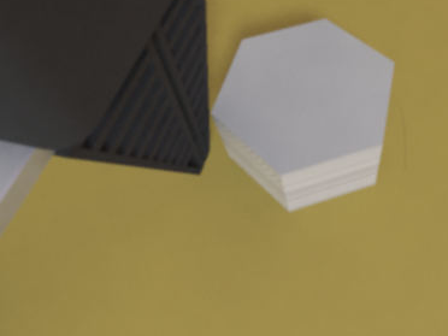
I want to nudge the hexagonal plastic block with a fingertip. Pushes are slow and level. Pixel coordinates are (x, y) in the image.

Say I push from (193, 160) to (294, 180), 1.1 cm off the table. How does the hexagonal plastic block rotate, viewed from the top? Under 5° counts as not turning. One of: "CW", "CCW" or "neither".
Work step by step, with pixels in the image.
In the image, it goes mostly right.
The center of mass is at (308, 111). Projected to the push's height, it's at (308, 119).
The push's line passes below the center of mass.
Pushing right, below the center of mass, turns it counterclockwise.
Answer: CCW
